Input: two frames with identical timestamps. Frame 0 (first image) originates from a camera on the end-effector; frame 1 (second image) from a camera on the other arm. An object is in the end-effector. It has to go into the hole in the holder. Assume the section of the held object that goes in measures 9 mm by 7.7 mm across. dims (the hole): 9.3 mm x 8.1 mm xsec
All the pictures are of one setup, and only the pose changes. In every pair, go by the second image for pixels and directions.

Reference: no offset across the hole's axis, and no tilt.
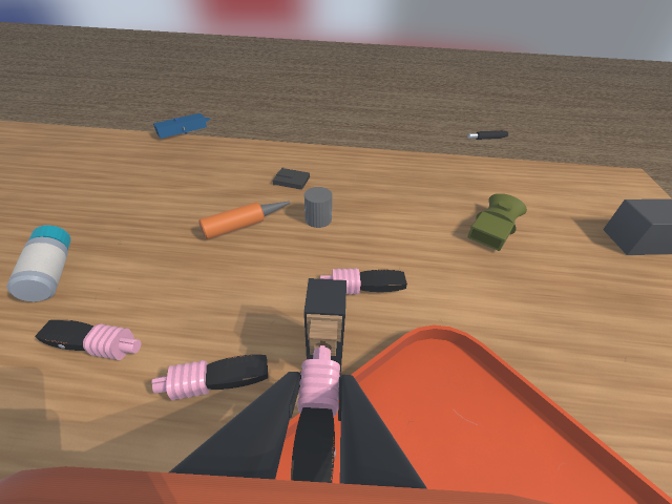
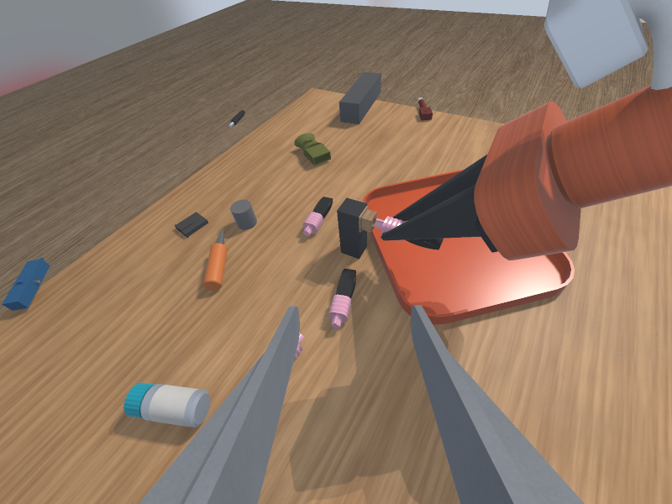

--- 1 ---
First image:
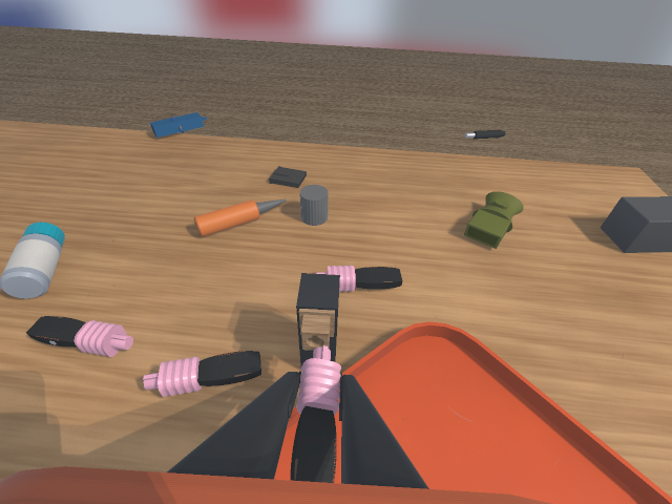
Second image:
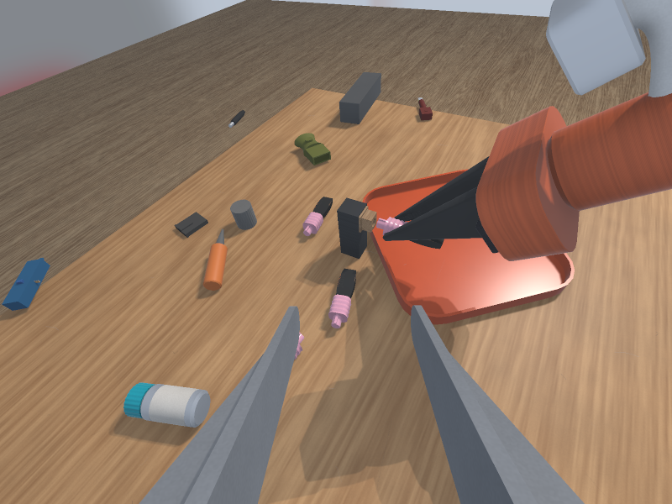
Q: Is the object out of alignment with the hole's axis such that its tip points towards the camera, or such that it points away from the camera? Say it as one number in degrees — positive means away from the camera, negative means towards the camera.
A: -1
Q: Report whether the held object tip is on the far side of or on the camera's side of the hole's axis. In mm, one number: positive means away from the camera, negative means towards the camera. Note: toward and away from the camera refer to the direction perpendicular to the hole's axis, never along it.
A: +4.6
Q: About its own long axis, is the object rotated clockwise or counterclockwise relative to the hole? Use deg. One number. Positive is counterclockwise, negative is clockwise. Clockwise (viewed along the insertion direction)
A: -17
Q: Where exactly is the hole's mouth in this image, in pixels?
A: (374, 222)
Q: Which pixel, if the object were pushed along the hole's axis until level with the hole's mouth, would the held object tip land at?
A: (375, 222)

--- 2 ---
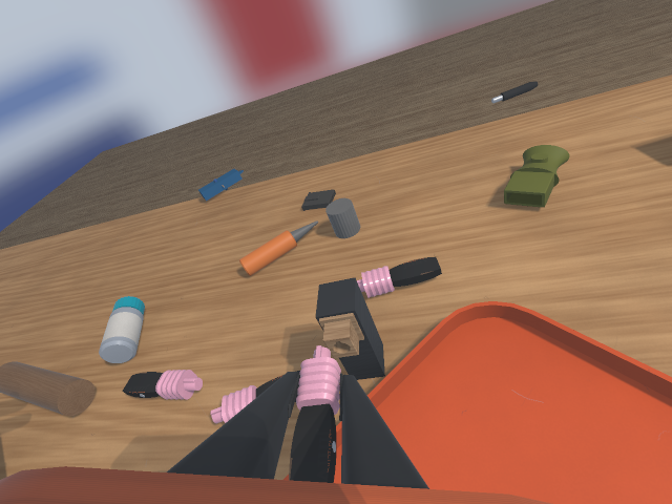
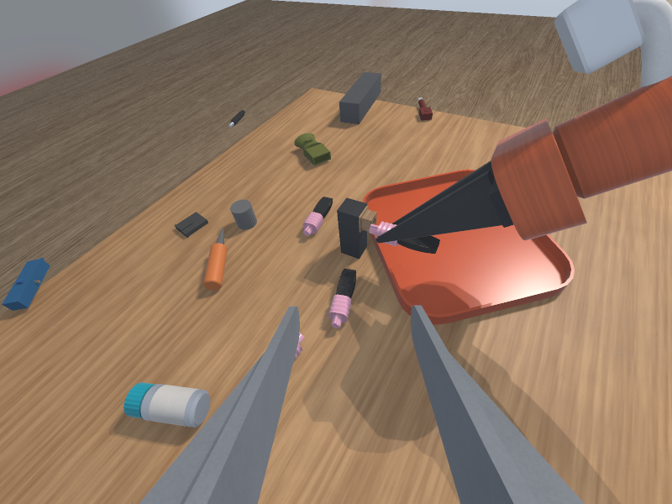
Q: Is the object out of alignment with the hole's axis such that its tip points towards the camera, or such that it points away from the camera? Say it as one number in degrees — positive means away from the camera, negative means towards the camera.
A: +1
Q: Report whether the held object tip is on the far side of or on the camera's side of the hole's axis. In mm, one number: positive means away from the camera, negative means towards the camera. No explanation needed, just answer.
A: -6.2
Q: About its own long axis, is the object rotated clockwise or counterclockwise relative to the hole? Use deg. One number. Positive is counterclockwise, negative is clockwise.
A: -2
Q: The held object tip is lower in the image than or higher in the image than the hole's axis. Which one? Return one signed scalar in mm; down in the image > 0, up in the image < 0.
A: +6.2
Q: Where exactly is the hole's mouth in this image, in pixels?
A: (374, 222)
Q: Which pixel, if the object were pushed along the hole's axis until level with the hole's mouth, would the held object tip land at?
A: (370, 228)

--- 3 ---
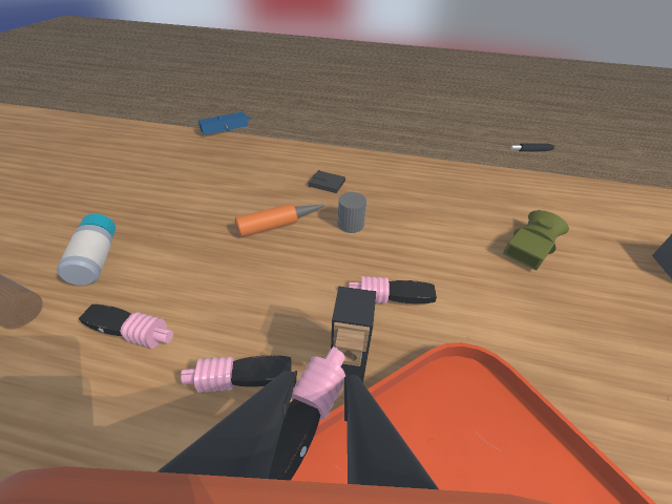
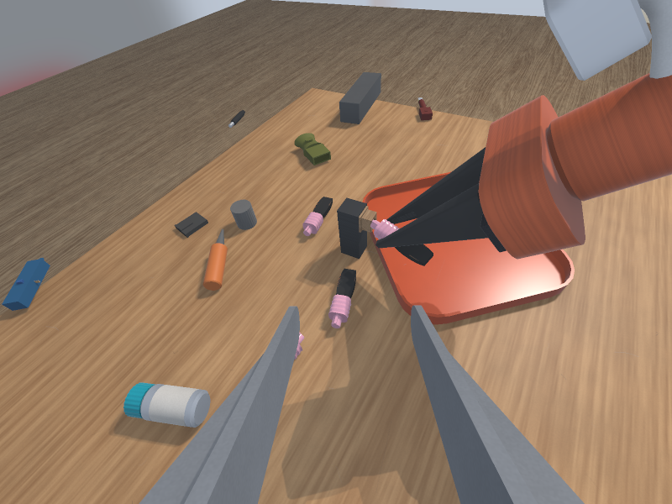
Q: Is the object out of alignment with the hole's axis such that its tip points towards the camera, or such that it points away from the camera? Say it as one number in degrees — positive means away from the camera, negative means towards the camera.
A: +13
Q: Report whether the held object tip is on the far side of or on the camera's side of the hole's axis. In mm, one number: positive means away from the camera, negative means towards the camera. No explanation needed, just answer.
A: -5.6
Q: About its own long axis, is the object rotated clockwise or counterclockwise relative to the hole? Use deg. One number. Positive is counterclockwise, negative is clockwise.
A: +14
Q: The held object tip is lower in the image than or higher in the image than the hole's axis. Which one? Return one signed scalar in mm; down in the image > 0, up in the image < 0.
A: +1.1
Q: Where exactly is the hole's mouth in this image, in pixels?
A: (374, 222)
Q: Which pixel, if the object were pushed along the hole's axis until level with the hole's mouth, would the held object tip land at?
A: (371, 223)

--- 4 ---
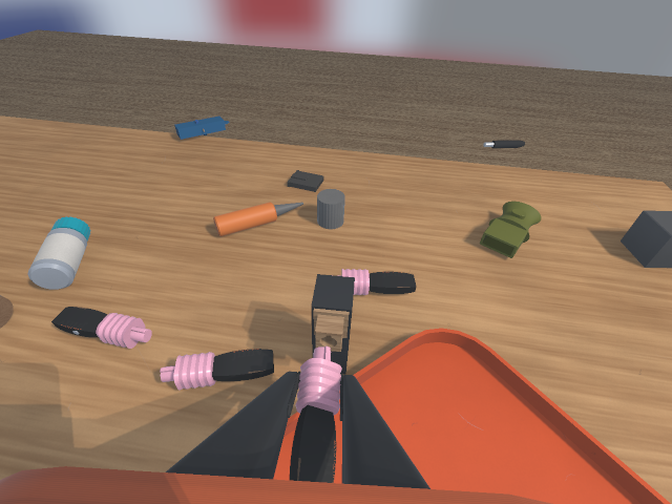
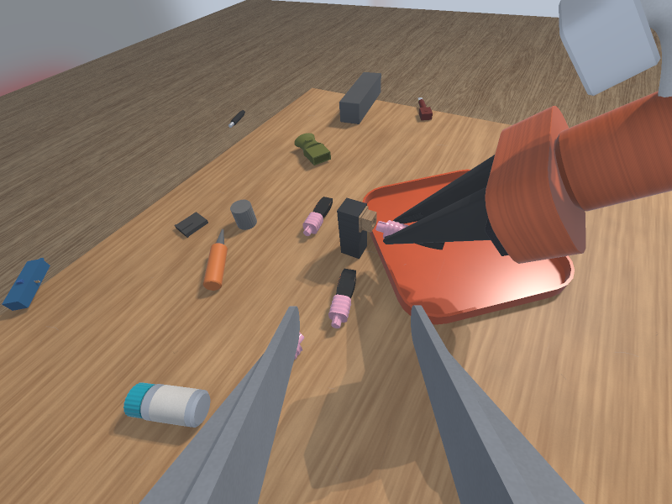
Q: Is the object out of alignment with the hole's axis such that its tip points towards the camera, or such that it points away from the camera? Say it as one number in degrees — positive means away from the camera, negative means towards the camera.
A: -3
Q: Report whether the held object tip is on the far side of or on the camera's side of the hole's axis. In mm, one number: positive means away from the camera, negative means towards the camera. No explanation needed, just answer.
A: -0.7
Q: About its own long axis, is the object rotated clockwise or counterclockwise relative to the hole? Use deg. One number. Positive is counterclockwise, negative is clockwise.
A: -30
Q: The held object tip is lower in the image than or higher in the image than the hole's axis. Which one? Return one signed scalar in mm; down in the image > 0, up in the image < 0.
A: +2.4
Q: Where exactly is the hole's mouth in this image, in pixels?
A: (374, 222)
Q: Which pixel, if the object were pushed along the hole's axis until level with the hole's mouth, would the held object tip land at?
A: (373, 224)

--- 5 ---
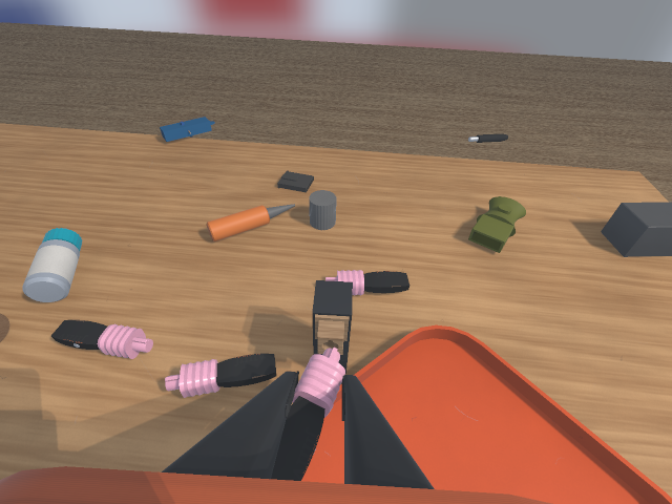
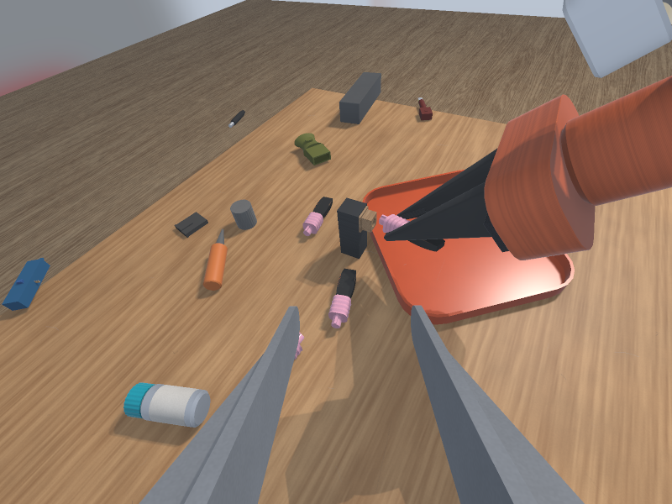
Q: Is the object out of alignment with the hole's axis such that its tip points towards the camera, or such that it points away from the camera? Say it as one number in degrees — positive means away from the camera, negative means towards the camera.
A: +17
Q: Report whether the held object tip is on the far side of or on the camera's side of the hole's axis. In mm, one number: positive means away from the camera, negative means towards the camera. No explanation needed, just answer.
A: -2.3
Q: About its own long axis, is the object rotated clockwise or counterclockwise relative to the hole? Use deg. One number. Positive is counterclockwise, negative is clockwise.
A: -15
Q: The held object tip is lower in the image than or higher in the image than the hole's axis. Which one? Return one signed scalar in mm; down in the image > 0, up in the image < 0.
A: -4.0
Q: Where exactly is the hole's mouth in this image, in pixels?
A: (374, 222)
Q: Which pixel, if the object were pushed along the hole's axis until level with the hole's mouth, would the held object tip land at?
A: (374, 217)
